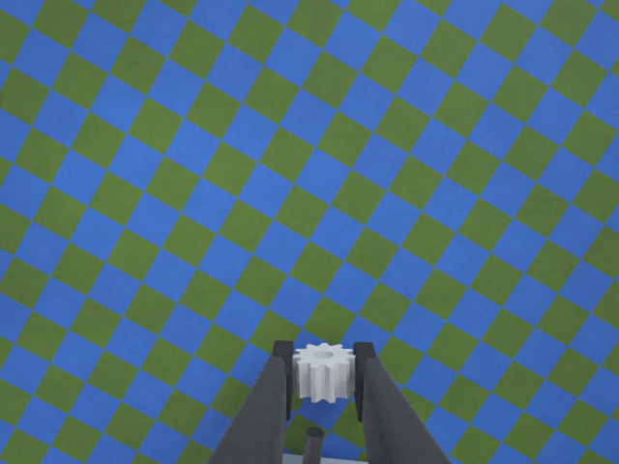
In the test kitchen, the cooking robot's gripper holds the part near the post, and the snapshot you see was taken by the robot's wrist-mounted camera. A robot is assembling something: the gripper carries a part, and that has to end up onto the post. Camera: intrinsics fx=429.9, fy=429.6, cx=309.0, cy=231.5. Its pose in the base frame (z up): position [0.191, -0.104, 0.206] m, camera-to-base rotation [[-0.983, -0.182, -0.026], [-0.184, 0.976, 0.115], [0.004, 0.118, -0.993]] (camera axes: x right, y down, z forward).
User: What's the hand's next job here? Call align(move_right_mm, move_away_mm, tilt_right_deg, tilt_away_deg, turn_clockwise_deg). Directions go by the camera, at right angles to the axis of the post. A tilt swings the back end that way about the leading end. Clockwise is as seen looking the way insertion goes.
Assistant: align(-1.2, -3.7, 8, 0, 0)
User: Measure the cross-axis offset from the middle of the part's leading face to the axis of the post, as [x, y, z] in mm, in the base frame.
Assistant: [1.5, 0.1, 3.5]
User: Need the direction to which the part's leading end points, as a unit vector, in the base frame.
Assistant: [-0.21, 0.98, 0.01]
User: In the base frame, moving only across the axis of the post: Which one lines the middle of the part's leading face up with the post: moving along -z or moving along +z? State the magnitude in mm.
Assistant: 3.5 mm +z
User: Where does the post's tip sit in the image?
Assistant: (315, 432)
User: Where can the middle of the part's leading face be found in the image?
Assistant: (324, 387)
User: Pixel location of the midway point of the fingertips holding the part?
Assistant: (323, 362)
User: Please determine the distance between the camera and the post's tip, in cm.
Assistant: 15.7 cm
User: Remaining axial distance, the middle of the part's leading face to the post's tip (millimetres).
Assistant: 14.1 mm
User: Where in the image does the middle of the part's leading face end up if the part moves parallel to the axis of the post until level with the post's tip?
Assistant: (319, 426)
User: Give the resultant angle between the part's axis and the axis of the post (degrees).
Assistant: 8
